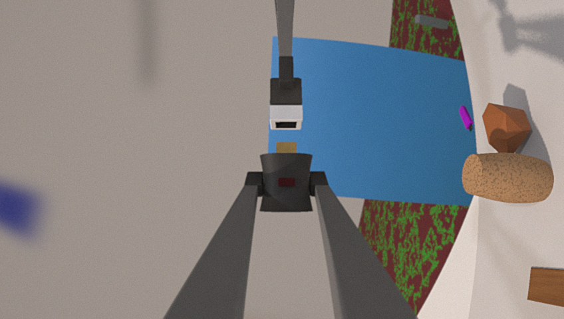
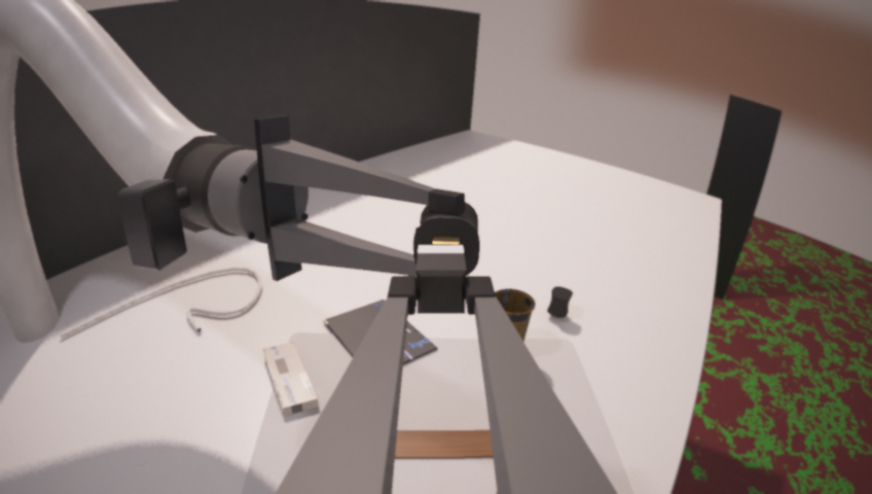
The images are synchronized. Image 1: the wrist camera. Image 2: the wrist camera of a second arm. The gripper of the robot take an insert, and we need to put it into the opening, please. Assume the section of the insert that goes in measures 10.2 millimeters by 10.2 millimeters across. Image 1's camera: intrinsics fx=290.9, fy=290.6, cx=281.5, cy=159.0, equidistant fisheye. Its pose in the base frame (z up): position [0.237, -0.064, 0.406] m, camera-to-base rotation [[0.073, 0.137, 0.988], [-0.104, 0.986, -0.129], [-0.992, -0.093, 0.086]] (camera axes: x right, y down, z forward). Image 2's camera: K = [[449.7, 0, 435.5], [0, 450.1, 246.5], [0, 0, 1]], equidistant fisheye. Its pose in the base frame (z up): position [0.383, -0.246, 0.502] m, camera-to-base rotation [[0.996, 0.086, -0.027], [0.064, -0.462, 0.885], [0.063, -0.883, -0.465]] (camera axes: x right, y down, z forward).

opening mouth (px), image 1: [286, 125]
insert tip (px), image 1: [286, 143]
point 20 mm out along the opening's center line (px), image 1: [286, 163]
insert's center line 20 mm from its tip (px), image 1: [286, 182]
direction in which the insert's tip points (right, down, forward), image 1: [0.00, -0.99, 0.13]
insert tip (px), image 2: [445, 255]
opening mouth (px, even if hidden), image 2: [440, 265]
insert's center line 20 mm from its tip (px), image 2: [447, 237]
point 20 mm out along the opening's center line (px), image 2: [440, 245]
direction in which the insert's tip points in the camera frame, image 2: [-0.07, 0.37, -0.93]
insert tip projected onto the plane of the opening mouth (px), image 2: [446, 265]
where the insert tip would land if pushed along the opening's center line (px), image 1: [286, 126]

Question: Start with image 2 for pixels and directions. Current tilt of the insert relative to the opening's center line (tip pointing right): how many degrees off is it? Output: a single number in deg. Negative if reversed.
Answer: -4

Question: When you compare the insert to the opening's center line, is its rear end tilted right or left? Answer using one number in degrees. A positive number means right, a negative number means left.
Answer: 4

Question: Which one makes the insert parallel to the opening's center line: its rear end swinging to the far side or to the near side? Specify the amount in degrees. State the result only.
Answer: 0 degrees

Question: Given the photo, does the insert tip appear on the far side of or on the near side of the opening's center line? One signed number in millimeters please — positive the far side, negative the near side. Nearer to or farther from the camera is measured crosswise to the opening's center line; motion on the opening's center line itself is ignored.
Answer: 0.1

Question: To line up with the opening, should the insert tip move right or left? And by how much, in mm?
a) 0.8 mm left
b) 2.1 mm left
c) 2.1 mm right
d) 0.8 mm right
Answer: b

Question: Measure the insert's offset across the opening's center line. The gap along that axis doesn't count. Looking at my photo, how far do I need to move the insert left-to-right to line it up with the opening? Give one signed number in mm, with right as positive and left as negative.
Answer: -2.1 mm

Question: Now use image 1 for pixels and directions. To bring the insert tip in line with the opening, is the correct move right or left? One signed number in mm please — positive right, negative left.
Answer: 0.0
